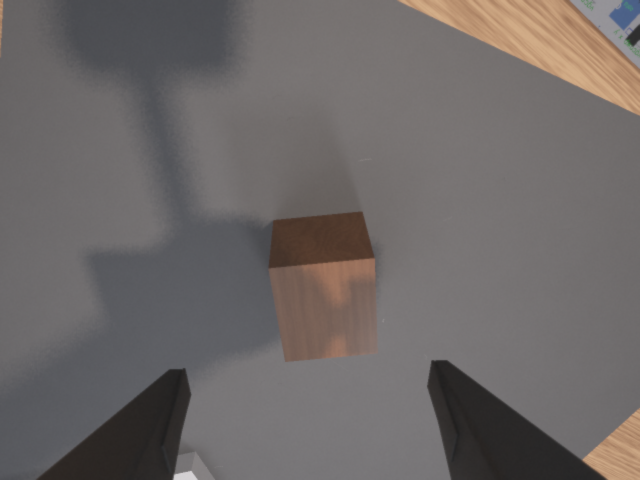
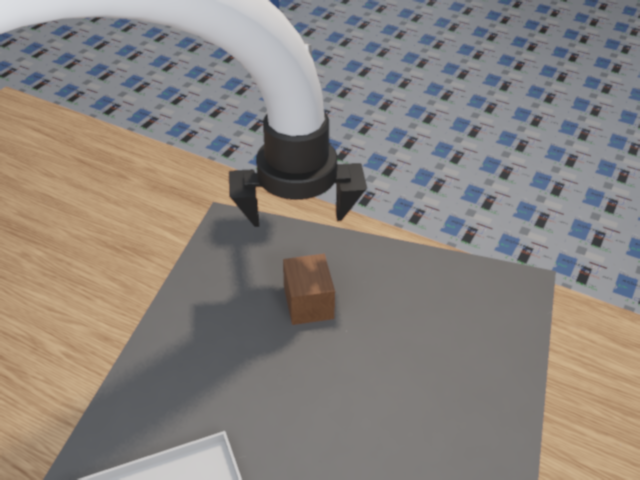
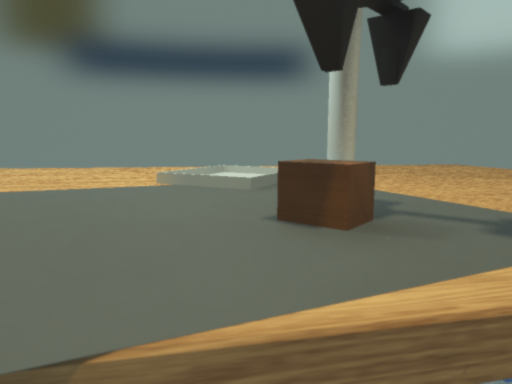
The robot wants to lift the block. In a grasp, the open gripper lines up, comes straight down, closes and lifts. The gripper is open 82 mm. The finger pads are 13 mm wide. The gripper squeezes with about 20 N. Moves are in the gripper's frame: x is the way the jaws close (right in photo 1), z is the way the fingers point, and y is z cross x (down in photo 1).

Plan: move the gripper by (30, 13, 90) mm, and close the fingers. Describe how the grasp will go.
A finger hits the block on the way in.

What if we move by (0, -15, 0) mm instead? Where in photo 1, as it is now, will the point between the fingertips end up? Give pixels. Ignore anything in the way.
(308, 344)

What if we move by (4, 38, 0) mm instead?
(320, 446)

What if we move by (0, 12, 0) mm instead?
(310, 401)

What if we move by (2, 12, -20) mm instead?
(316, 452)

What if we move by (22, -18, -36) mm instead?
(397, 432)

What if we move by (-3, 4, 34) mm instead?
(301, 321)

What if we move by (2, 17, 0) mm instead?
(317, 410)

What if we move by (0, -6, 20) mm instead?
(308, 325)
